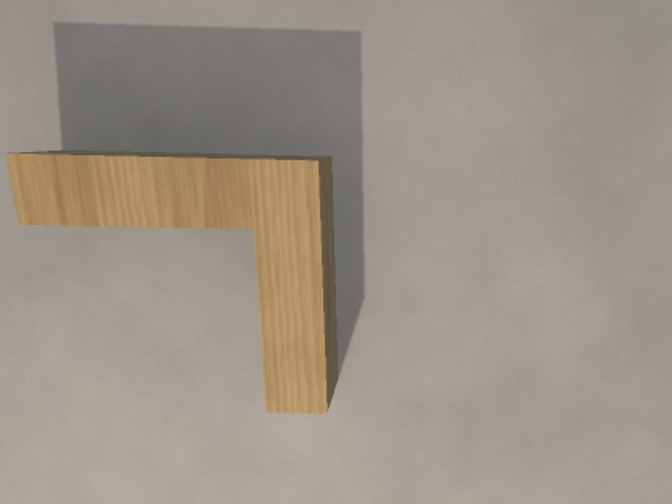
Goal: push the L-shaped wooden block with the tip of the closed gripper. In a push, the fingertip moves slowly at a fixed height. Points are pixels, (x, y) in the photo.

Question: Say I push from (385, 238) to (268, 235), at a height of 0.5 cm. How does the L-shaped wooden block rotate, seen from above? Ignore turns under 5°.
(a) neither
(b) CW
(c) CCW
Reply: a
